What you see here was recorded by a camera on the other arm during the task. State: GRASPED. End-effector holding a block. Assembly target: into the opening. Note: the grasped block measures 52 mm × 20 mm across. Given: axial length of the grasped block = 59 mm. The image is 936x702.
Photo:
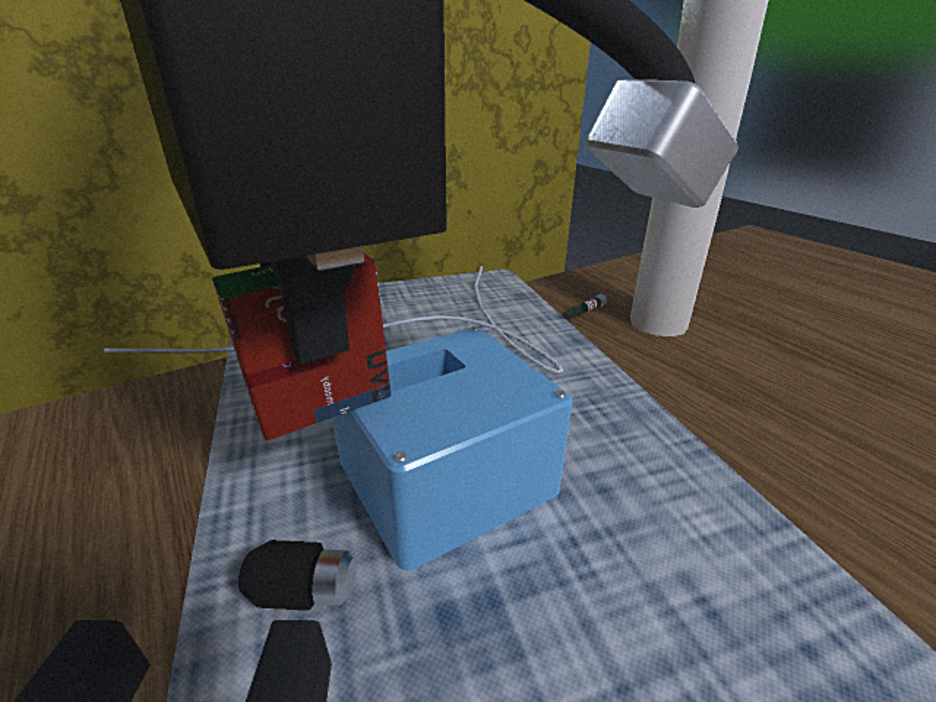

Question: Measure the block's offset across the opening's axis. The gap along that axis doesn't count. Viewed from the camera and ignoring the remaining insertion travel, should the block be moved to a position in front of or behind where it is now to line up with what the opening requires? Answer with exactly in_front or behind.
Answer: behind
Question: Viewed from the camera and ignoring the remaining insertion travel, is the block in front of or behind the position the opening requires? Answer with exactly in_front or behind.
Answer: in_front
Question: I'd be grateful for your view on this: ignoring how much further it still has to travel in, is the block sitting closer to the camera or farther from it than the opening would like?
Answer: closer
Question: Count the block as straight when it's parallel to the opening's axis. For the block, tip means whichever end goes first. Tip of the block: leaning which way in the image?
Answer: Right
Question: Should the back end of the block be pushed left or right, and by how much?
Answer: Right, 2°
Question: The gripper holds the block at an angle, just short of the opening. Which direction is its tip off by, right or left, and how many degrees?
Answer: Right, 2 degrees
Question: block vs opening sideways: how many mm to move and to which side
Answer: 36.3 mm, right
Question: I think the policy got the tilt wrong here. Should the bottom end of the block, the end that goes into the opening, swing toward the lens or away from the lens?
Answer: toward
